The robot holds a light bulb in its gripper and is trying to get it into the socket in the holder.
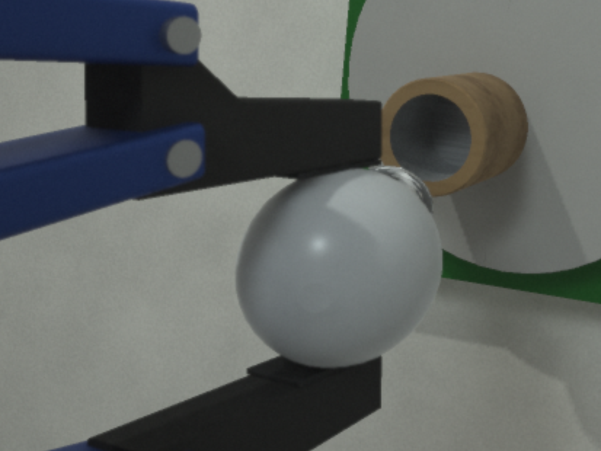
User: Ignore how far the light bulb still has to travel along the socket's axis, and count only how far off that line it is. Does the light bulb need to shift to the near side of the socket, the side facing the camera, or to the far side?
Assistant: near
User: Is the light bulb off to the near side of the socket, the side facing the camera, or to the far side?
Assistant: far
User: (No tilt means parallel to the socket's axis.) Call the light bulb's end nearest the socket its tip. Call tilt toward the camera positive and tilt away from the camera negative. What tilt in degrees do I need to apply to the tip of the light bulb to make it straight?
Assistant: +16°
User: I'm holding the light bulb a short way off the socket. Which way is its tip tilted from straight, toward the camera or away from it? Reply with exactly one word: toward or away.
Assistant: away
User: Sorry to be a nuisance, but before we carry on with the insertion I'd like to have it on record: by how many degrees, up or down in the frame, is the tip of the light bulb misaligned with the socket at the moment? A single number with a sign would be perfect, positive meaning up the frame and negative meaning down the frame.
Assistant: +8°
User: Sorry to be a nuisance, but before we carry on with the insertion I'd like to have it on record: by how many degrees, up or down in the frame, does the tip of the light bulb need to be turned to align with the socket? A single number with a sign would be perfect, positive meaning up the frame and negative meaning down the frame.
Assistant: -8°
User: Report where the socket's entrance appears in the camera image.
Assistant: (430,137)
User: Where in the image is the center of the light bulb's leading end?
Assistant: (389,208)
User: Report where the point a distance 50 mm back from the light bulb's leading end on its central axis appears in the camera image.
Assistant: (315,297)
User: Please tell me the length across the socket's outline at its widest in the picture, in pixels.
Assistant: 88 px
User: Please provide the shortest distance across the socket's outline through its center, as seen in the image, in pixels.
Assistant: 81 px
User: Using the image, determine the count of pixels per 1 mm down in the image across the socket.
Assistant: 5.0
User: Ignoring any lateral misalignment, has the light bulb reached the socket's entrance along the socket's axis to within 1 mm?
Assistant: No
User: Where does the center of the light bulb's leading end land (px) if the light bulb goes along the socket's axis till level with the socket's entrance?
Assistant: (415,198)
